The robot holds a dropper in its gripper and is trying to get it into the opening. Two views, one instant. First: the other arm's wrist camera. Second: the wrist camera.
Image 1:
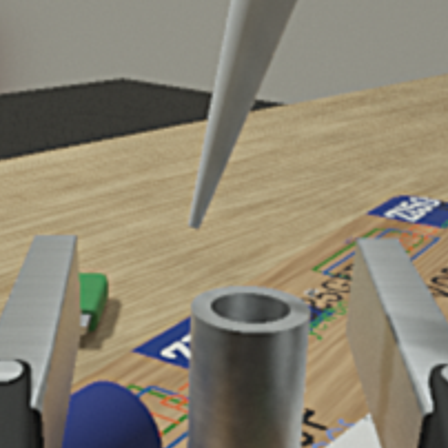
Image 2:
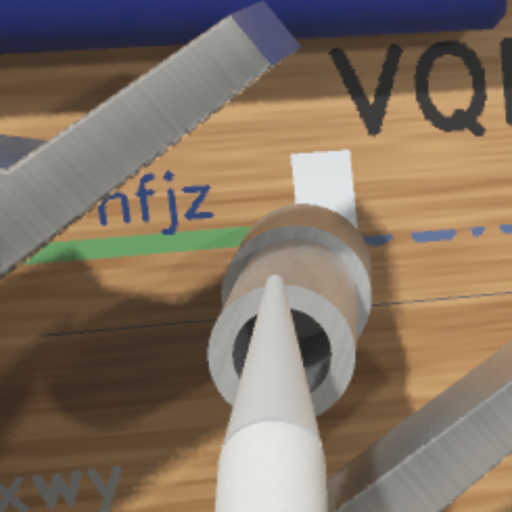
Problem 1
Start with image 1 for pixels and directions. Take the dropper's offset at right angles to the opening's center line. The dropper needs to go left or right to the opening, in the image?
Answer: Right

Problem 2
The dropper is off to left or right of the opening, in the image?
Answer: Left

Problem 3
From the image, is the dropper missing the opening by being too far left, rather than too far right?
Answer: Yes

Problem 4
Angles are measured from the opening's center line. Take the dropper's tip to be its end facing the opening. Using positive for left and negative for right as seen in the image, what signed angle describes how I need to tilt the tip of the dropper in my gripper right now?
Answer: -14°

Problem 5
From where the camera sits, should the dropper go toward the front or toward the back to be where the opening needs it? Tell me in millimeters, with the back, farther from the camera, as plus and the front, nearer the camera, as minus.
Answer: -6 mm

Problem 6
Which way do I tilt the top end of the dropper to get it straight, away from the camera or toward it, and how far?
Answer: Away from the camera, 7 degrees
